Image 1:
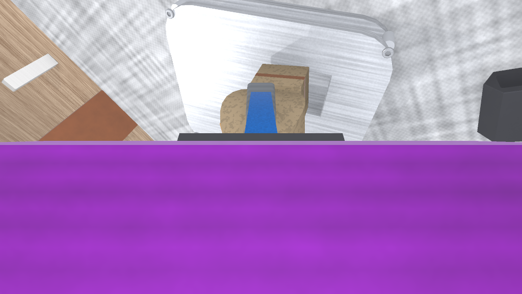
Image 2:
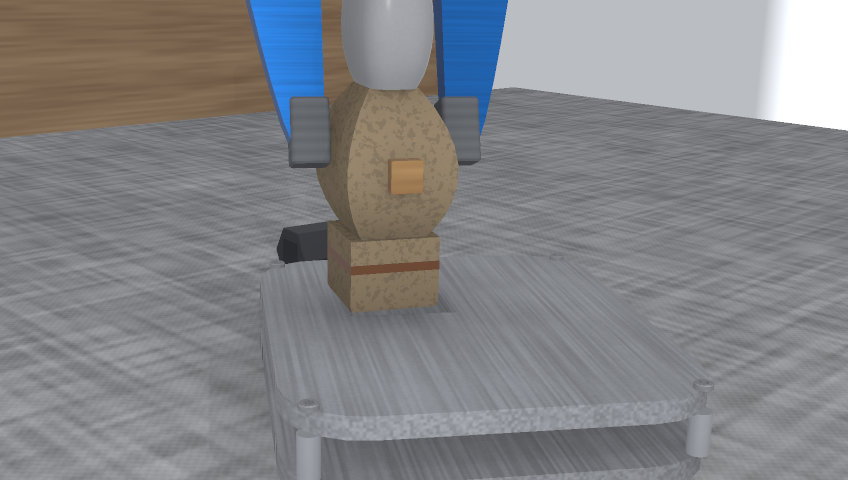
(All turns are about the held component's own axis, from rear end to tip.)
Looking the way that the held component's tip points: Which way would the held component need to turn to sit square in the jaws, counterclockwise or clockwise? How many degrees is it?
Clockwise, 7 degrees
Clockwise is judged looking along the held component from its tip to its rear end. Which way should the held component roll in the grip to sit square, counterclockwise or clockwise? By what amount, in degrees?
Counterclockwise, 7 degrees
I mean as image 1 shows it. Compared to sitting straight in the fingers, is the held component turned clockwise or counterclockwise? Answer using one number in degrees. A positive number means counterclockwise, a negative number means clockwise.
7
